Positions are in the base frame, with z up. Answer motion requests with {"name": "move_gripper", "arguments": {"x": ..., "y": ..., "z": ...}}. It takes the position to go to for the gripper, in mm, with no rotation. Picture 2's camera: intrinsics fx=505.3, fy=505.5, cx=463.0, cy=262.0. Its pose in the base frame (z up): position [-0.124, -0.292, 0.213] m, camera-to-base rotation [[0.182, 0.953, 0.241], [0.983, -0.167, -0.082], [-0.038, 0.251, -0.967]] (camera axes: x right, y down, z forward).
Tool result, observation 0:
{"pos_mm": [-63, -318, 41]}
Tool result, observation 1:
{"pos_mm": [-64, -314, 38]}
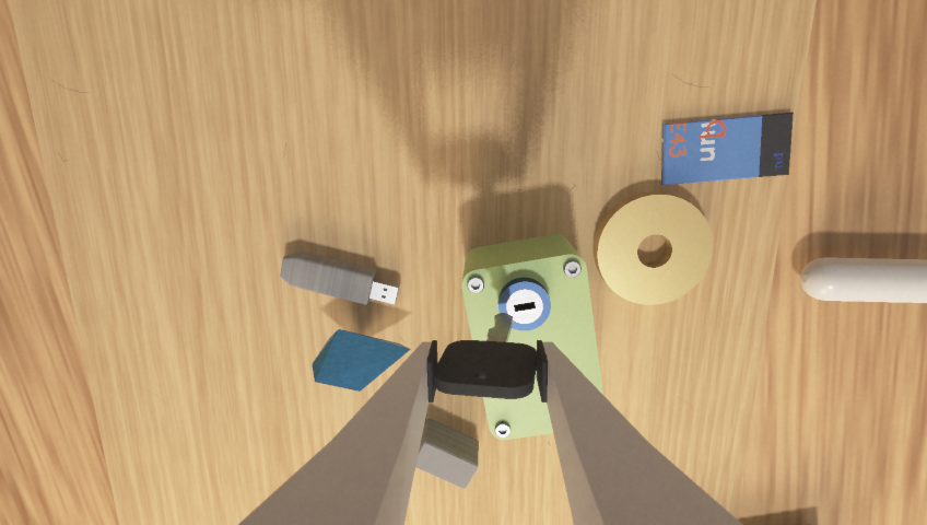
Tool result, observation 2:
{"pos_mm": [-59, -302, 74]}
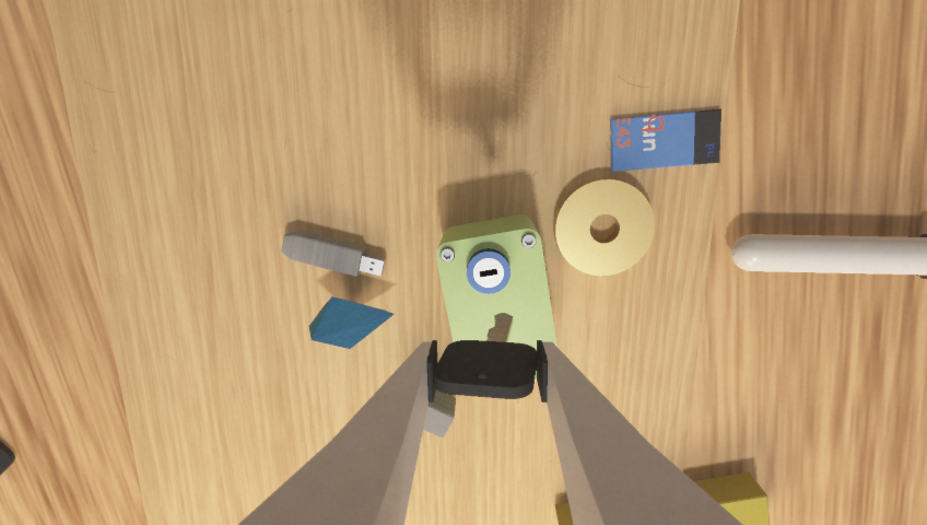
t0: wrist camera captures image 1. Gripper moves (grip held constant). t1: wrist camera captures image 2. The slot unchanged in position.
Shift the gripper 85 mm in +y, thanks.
{"name": "move_gripper", "arguments": {"x": -59, "y": -217, "z": 74}}

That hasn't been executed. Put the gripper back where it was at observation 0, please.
{"name": "move_gripper", "arguments": {"x": -63, "y": -318, "z": 41}}
